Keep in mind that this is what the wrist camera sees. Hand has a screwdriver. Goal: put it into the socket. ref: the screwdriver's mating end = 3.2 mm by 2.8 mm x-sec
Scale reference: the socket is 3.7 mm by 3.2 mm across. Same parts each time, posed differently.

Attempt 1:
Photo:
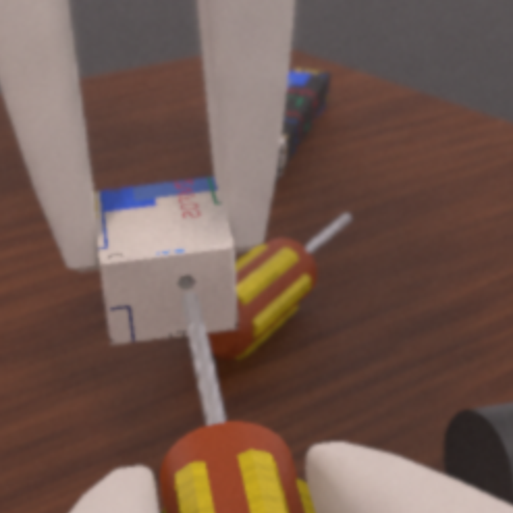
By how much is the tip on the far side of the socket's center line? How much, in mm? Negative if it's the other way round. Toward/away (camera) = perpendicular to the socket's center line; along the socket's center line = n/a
0
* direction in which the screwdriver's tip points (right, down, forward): [-0.06, -0.58, 0.81]

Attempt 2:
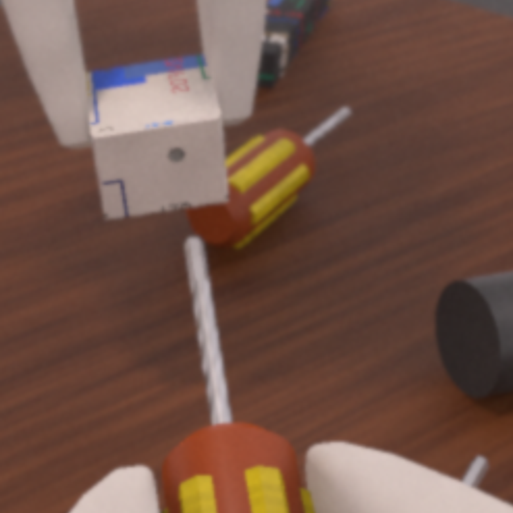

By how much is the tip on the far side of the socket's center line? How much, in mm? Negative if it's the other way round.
+3
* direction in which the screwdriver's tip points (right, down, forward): [-0.06, -0.76, 0.65]

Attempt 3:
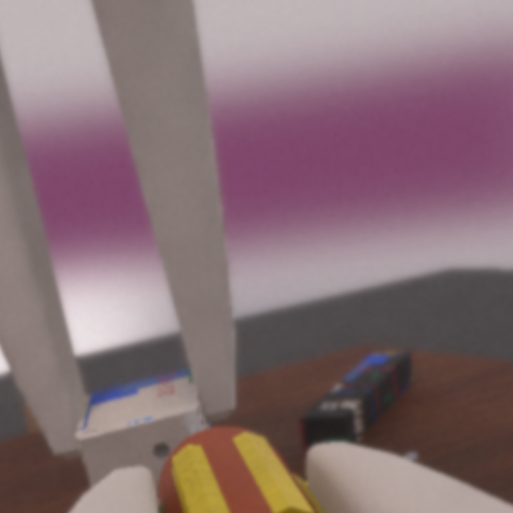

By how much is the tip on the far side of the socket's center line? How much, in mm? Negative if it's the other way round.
-7
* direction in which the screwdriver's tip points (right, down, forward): [-0.03, -0.14, 0.99]

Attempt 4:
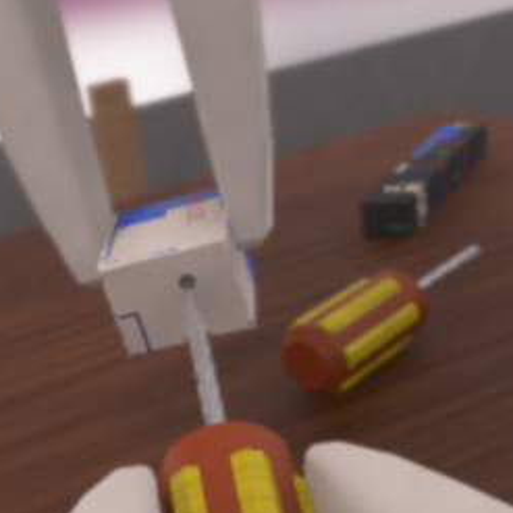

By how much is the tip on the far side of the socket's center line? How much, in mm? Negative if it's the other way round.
+1
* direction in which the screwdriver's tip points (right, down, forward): [-0.06, -0.58, 0.81]

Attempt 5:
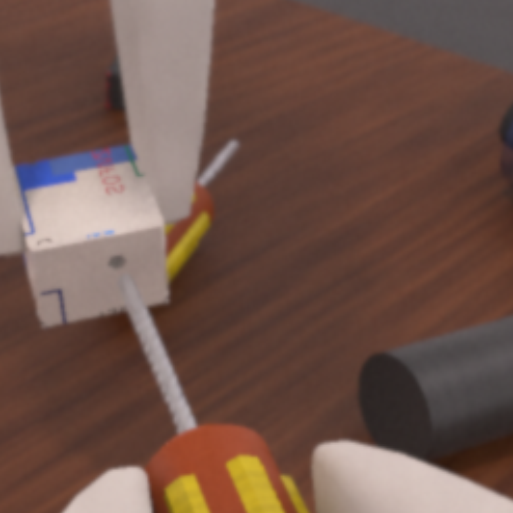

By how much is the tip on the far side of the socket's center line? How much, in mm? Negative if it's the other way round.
-1
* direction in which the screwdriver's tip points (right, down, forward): [-0.25, -0.64, 0.72]

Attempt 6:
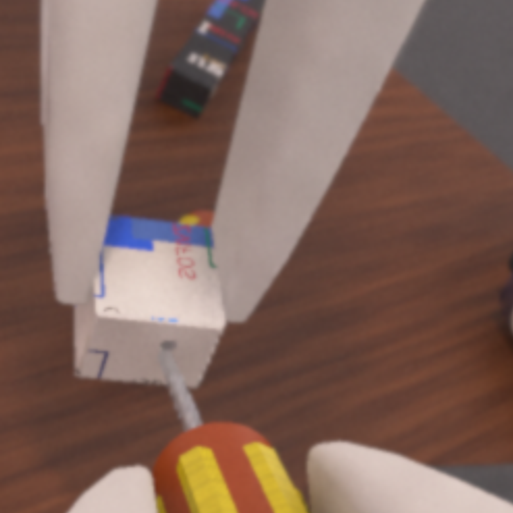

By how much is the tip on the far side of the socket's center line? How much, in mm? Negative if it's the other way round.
0
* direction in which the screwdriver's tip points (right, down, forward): [-0.12, -0.37, 0.92]

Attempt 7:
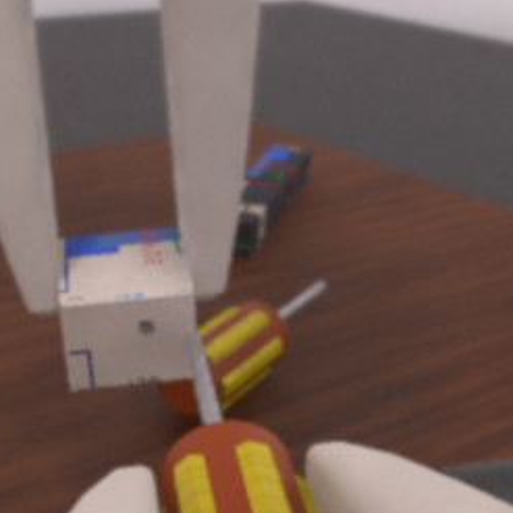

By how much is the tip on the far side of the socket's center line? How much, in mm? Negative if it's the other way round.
+4
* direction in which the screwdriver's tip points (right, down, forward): [-0.04, -0.43, 0.90]
